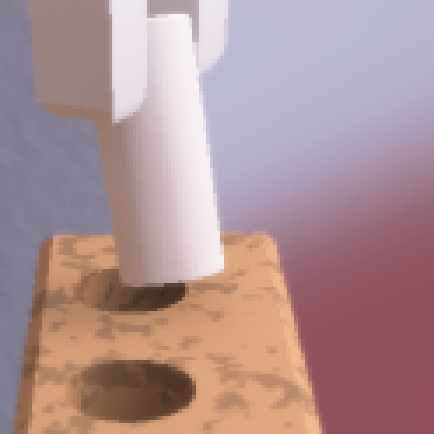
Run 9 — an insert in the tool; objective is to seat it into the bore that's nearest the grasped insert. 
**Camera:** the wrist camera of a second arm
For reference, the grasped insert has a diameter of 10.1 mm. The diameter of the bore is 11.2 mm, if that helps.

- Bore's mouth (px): (130, 289)
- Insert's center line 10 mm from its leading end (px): (157, 171)
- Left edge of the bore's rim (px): (73, 290)
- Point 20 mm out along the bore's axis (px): (126, 91)
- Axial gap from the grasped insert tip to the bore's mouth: 2.5 mm
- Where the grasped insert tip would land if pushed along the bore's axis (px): (172, 298)
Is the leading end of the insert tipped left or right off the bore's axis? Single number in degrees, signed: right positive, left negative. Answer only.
7.9
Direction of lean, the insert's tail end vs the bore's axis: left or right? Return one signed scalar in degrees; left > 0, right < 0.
7.9
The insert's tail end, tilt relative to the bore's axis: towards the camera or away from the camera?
Away
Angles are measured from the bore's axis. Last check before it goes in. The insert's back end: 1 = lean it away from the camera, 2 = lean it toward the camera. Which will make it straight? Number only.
2
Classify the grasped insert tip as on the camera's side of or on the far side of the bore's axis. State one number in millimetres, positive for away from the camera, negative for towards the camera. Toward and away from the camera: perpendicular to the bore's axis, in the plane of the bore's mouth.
-2.2
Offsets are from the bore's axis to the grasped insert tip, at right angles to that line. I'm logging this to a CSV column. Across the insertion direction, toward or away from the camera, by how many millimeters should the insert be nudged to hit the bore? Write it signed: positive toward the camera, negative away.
-2.2
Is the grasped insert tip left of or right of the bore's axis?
Right
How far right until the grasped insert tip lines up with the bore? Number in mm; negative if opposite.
-4.1
